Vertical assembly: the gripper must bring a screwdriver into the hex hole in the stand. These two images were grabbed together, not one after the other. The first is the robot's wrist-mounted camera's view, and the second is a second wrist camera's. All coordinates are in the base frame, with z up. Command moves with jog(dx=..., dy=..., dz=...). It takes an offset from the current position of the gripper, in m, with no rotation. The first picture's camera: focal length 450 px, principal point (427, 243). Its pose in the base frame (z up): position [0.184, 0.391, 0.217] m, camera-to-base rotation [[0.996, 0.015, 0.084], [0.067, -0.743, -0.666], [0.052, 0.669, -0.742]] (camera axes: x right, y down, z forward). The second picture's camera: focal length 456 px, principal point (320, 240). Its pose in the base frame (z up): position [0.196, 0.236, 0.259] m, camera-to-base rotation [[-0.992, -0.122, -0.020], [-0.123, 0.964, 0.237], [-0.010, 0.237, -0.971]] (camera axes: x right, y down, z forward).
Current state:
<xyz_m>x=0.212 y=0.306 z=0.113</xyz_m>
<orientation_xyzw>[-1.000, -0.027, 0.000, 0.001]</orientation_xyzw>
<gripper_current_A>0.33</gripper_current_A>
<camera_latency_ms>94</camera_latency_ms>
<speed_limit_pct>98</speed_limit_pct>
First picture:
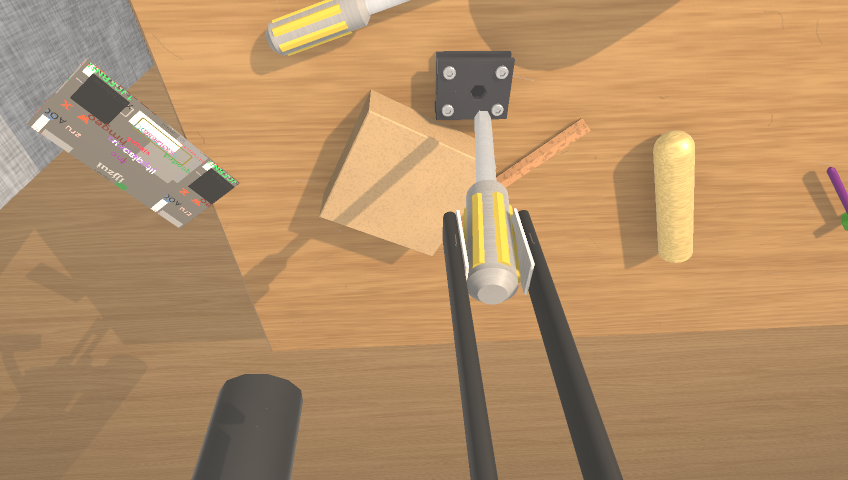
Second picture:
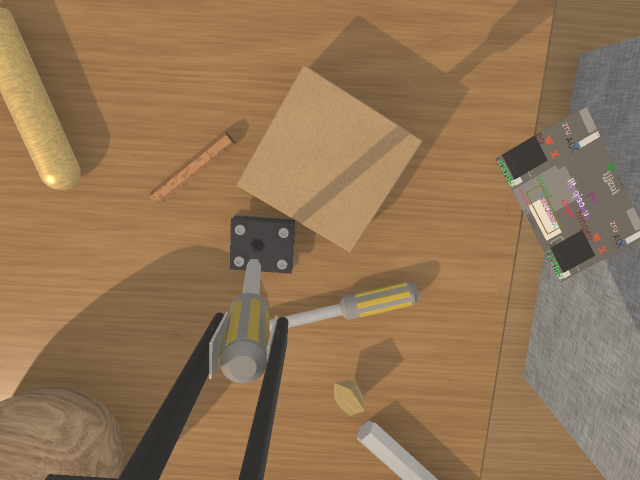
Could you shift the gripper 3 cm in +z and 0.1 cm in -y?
jog(dx=0.000, dy=-0.001, dz=0.030)

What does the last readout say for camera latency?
94 ms
